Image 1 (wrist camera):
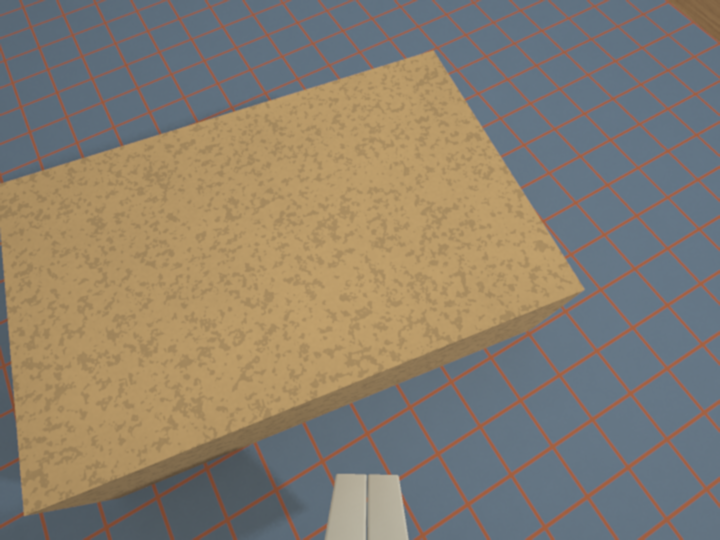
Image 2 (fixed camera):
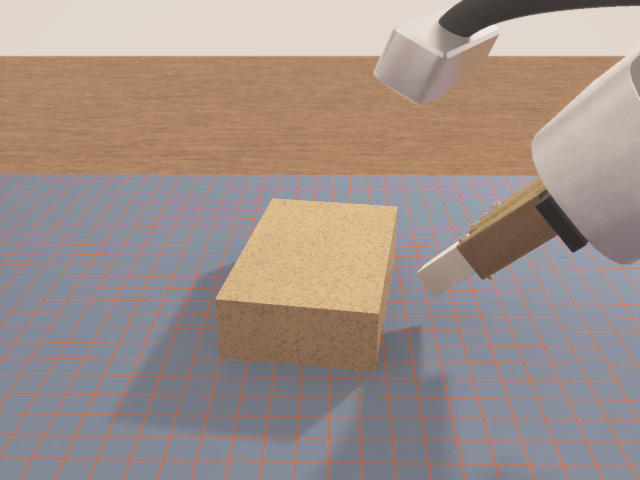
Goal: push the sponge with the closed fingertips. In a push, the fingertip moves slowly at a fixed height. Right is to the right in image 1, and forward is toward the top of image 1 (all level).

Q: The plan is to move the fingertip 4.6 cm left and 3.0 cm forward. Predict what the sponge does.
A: It slides, and turns clockwise by about 25° (seen from above).
